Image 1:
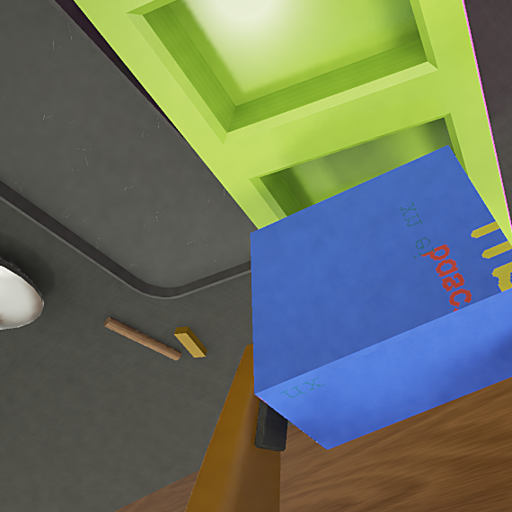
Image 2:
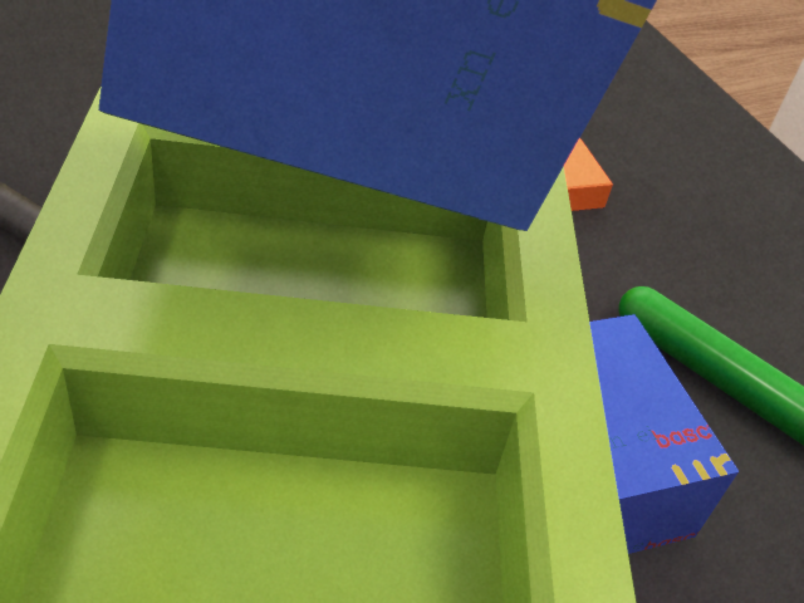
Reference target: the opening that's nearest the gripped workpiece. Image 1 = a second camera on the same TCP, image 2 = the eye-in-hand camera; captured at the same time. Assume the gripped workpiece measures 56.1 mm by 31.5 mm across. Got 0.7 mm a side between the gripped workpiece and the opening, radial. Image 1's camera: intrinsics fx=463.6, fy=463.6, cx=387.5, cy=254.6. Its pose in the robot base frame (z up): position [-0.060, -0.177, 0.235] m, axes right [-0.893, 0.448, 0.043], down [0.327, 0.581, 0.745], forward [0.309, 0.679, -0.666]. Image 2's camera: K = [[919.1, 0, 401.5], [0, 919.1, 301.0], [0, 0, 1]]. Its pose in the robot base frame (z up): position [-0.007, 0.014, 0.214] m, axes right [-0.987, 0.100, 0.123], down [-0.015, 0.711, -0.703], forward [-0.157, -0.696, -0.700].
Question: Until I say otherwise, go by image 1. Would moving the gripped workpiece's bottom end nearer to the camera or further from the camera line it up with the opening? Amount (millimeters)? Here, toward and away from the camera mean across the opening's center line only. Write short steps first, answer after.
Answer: Image 1: leading end at (368, 228), opening at (367, 194)
Image 2: leading end at (331, 110), opening at (318, 212)
Let g be the gap along the axis, d the offset away from image 1's camera, and s the offset to the right in image 1
s ≈ 0.0 mm
In image 1 it looks 9.7 mm out along the axis: 0.65 g + 0.76 d = 9.7
In image 2 it looks 14.3 mm out along the axis: 0.77 g - 0.59 d - 0.25 s = 14.3
Solving: g = 17.1 mm, d = -1.9 mm
Answer: Further, 1.9 mm

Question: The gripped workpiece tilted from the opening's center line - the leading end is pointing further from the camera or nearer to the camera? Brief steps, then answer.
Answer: If it were straight, the gripped workpiece would be seen about 45° from end-on
It's seen about 41° from end-on
Its tail end leans 45 - 41 = 4° nearer to the camera, so its leading end points further from the camera
Answer: Further

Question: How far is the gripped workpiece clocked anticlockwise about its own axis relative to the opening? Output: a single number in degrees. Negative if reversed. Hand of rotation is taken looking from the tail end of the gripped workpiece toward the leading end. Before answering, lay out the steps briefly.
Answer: Across its leading end, its midline runs from (282, 266) to (458, 189)
Matched to the opening, that would run from (282, 266) to (458, 189)
So it's rolled about 0°
Answer: 0

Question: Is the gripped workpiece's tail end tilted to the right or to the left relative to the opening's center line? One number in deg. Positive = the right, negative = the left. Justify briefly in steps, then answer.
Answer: Leading end at (368, 228)
30 mm back along its center line: (393, 308)
If it were straight, that would be at (370, 317)
The difference has a component of 23.0 px to the right
At about 4.2 px/mm, that's 23.0 / 4.2 = 5.5 mm
Its tail end leans asin(5.5 / 30) = 11° that way, so its leading end points to the left
Answer: 11
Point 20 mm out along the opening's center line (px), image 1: (368, 240)
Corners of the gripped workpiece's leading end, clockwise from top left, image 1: (254, 231), (445, 146), (469, 225), (306, 295)
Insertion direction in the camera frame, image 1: [-0.04, -0.75, 0.67]
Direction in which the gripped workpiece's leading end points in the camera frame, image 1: [-0.23, -0.67, 0.70]
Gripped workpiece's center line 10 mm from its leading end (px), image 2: (351, 49)
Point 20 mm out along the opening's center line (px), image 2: (326, 99)
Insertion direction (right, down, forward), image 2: [-0.12, 0.70, 0.70]
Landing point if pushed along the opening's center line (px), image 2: (323, 205)
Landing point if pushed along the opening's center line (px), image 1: (368, 189)
